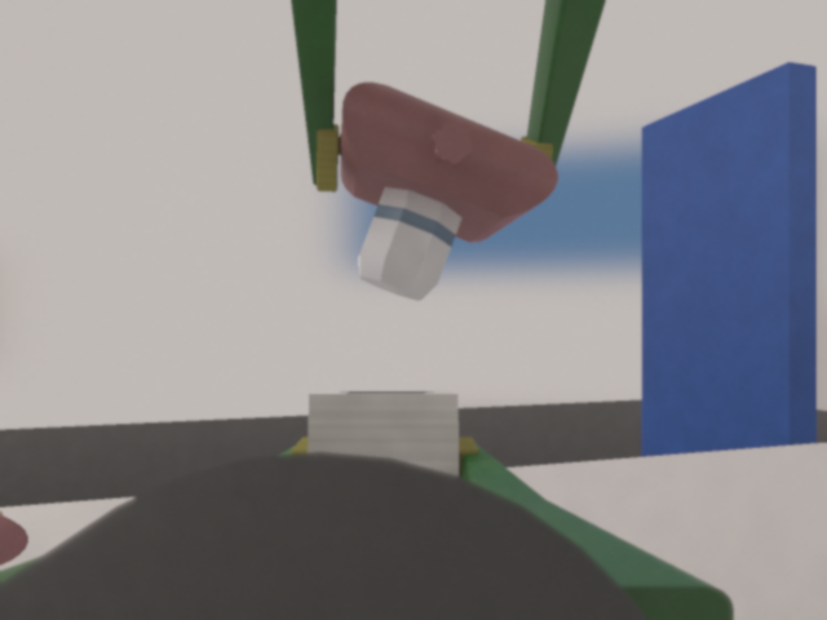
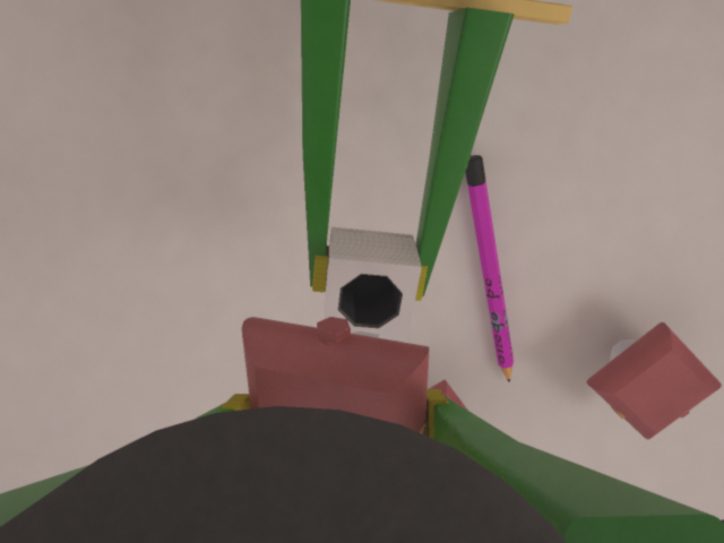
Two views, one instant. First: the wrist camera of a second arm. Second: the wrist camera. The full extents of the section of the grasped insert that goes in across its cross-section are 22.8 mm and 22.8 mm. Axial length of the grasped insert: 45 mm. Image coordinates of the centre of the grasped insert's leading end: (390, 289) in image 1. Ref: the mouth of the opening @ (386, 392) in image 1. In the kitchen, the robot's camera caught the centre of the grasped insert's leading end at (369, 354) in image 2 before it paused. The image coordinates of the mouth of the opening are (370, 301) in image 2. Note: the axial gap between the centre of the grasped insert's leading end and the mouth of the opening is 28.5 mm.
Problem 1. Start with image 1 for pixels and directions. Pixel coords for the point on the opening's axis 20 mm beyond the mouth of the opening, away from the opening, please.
(387, 317)

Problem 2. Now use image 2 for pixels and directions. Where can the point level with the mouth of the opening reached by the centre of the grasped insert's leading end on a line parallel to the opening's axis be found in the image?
(366, 310)

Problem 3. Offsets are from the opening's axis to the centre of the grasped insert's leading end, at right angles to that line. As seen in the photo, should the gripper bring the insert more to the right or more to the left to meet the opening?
It should bring it more to the right.

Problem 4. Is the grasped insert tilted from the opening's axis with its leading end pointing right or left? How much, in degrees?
Right, 20°

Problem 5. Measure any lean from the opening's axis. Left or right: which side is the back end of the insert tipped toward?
Left

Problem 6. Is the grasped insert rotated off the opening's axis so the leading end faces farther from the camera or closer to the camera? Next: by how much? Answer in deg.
Farther, 5°

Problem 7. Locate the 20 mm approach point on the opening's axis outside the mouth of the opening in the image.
(372, 330)

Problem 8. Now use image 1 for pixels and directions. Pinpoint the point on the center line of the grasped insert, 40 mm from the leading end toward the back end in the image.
(439, 158)

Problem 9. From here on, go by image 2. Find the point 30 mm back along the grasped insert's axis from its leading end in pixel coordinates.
(340, 406)

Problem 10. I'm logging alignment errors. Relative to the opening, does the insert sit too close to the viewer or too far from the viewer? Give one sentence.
It sits too far from the viewer.

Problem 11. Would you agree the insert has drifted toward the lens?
No

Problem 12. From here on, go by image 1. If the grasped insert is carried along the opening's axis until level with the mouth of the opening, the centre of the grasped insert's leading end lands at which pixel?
(390, 391)

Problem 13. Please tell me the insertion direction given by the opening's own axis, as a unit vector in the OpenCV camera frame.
[0.00, 0.99, -0.11]
